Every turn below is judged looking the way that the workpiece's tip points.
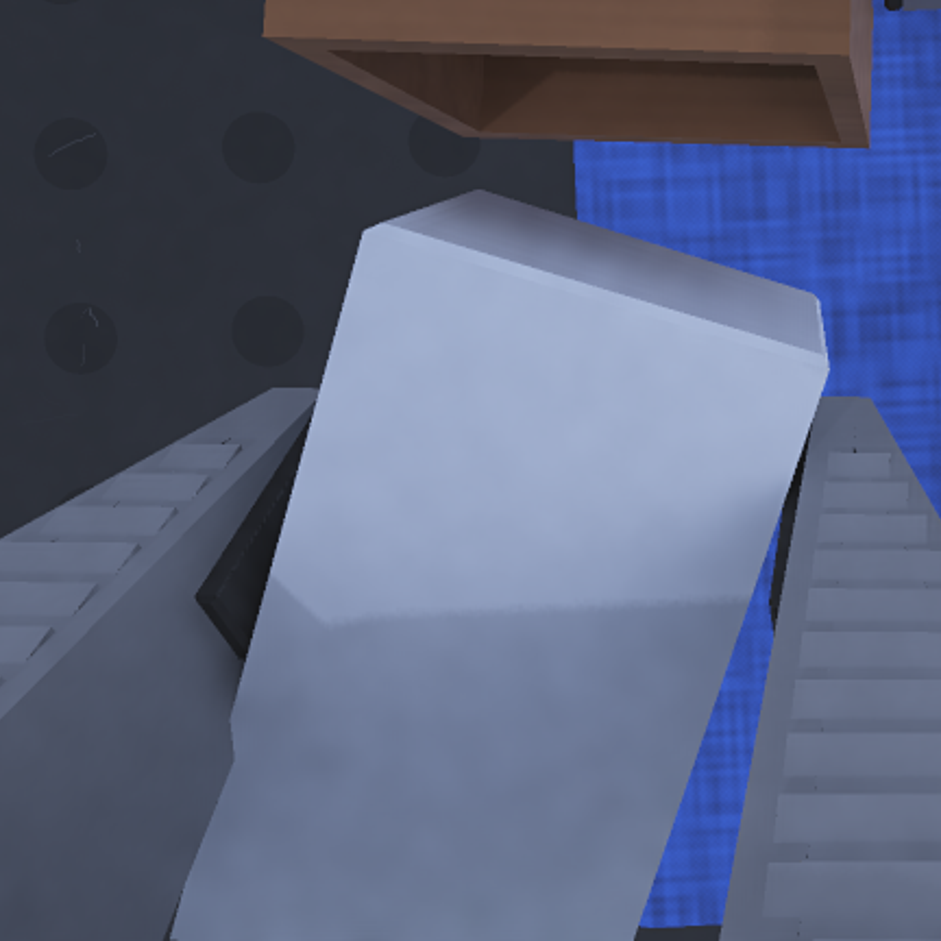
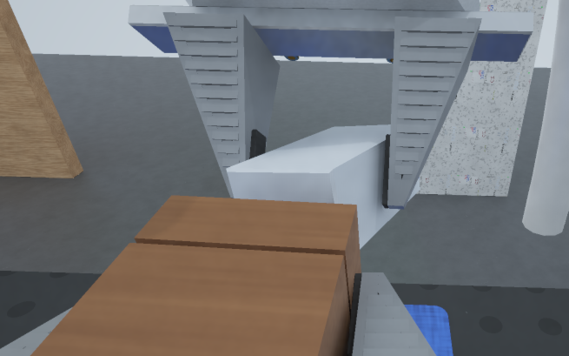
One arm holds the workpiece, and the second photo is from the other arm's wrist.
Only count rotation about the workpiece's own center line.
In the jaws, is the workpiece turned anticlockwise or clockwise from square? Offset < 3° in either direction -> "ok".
clockwise
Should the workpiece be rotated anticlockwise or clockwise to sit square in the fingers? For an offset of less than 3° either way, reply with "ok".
anticlockwise
